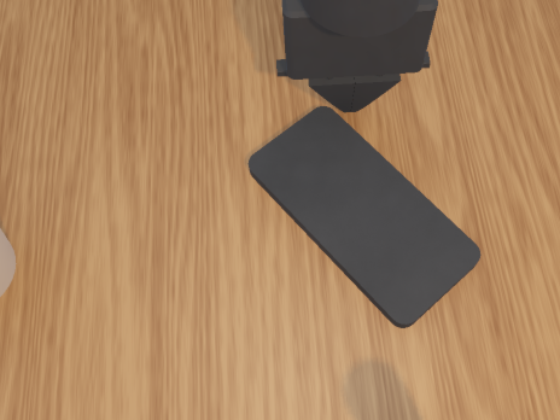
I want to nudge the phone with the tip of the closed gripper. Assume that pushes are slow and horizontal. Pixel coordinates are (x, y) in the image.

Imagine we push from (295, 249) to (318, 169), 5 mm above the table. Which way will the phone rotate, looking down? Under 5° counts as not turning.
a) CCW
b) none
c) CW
c
